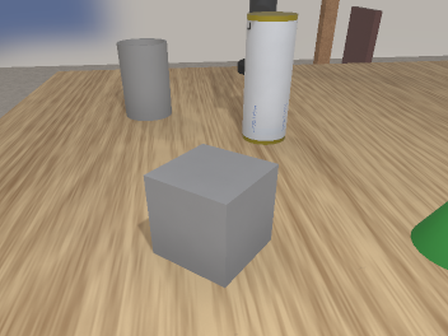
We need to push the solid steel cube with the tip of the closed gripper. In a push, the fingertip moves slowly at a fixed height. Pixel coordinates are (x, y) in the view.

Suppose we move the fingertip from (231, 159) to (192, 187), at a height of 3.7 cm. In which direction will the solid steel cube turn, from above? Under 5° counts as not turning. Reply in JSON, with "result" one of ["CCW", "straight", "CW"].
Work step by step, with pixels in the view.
In the view, it goes mostly left.
The center of mass is at (213, 210). Projected to the push's height, it's at (213, 203).
The push's line passes above the center of mass.
Pushing left, above the center of mass, turns it counterclockwise.
Answer: {"result": "CCW"}
